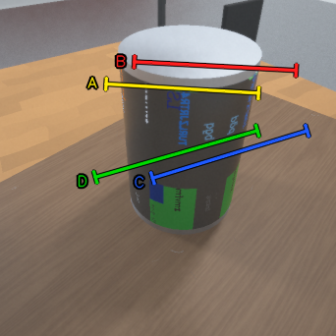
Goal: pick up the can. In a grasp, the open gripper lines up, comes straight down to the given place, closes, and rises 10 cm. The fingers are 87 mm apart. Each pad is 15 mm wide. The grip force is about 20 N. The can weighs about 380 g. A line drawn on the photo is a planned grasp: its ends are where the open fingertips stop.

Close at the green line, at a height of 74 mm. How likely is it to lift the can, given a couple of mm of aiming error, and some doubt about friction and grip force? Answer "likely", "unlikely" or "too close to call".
unlikely
